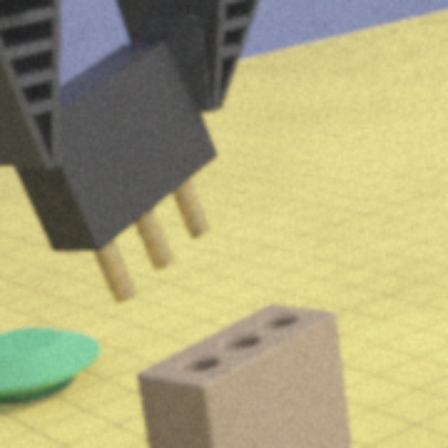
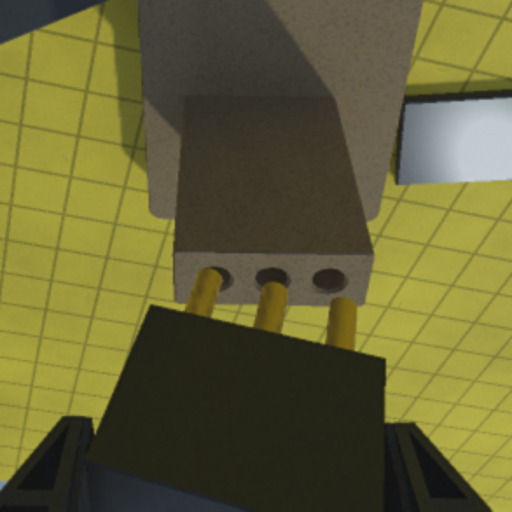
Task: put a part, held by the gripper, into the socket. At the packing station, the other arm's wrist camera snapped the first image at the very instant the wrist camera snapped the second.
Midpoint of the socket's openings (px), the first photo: (239, 341)
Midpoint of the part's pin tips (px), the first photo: (164, 263)
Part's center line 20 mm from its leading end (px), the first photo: (125, 174)
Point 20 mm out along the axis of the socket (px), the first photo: (225, 241)
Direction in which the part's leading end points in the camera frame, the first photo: [0.36, 0.87, 0.35]
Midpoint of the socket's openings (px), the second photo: (271, 280)
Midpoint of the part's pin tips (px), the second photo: (275, 292)
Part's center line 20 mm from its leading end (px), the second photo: (253, 392)
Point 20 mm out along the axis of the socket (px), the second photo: (279, 371)
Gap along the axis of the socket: 14.7 mm
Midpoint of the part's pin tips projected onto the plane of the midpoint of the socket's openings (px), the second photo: (269, 228)
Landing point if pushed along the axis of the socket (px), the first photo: (175, 334)

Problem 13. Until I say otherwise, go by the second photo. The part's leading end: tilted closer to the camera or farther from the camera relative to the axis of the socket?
Farther

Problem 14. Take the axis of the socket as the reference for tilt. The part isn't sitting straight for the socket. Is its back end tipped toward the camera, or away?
Toward

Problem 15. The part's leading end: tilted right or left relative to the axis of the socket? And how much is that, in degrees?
13 degrees right

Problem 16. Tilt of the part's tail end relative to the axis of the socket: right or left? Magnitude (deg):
13 degrees left

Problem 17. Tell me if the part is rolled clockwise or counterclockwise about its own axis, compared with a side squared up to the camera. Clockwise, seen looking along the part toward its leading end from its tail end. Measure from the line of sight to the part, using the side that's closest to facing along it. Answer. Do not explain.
Counterclockwise

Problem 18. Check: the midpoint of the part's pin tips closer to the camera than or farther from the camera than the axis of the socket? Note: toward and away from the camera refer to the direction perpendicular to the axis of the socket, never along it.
Closer

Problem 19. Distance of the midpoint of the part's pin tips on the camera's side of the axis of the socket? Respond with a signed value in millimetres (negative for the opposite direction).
15.7
